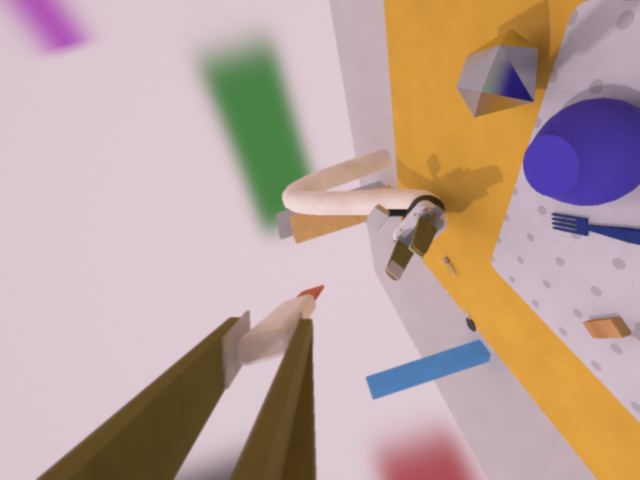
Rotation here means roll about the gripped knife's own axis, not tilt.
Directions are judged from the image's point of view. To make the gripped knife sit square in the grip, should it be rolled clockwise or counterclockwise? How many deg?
Clockwise, 17.8°
